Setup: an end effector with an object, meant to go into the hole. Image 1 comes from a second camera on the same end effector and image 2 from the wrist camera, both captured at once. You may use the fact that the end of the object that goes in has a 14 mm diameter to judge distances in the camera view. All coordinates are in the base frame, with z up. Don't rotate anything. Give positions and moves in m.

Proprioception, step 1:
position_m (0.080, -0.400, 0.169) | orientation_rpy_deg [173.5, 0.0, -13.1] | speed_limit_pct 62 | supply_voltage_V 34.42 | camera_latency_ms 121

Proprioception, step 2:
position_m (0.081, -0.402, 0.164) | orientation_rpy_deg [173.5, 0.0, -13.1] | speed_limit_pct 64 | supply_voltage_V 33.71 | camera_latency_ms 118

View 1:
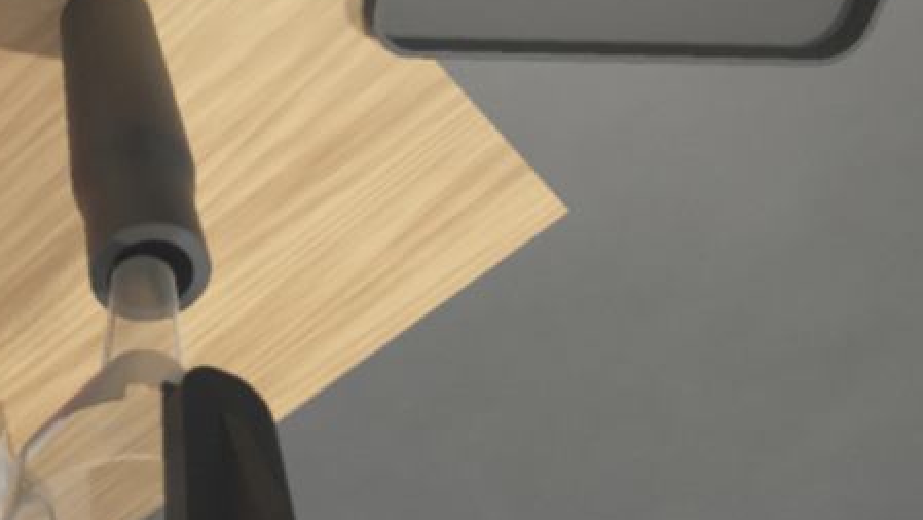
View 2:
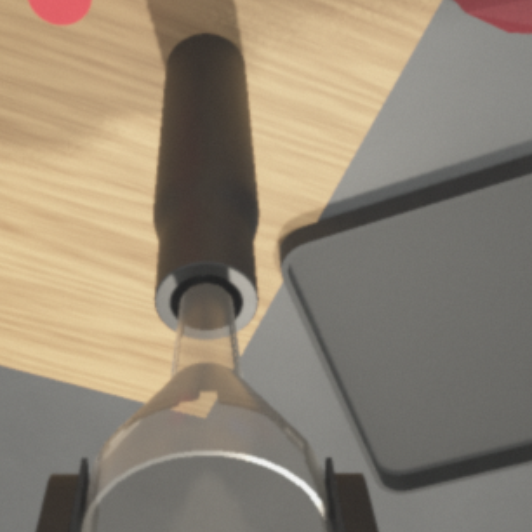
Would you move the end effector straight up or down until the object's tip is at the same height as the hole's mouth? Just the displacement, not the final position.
(0.000, 0.000, -0.003)
